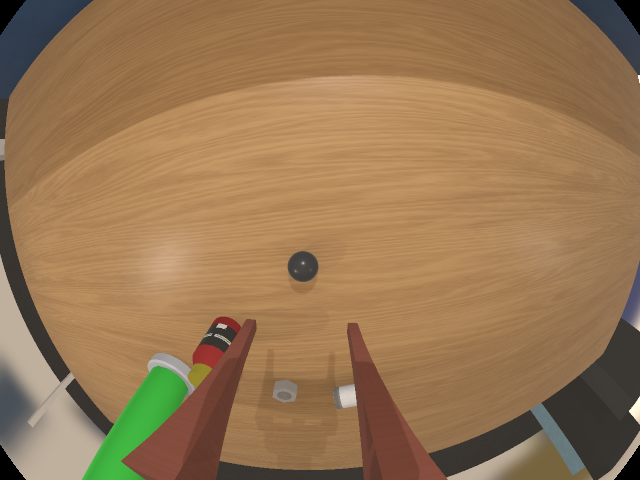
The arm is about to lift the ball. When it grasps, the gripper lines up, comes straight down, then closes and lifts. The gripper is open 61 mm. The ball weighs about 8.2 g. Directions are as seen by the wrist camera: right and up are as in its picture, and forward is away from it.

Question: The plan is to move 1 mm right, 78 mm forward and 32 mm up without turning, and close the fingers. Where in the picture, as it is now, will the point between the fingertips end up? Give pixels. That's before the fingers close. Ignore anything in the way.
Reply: [307, 266]

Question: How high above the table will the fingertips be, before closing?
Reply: 12 mm

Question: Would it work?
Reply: Yes

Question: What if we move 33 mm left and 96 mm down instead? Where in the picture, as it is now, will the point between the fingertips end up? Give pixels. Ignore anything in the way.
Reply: [264, 425]

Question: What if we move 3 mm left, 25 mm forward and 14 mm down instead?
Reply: [300, 331]

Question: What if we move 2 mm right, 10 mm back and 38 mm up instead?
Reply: [302, 272]

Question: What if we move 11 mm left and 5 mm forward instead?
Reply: [285, 323]
